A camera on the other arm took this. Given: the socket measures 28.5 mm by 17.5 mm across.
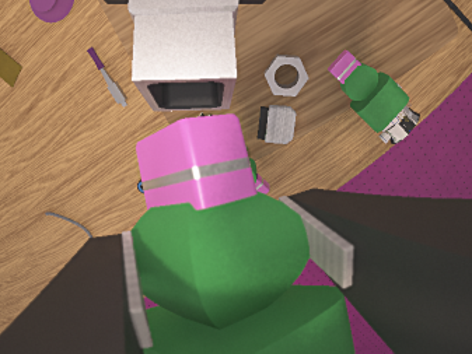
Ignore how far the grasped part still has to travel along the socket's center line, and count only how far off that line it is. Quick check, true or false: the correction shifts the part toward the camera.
False

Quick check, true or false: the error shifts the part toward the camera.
True

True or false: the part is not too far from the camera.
True

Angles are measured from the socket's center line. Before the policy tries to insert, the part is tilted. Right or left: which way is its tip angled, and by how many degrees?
Left, 11 degrees

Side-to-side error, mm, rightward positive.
-1.5 mm
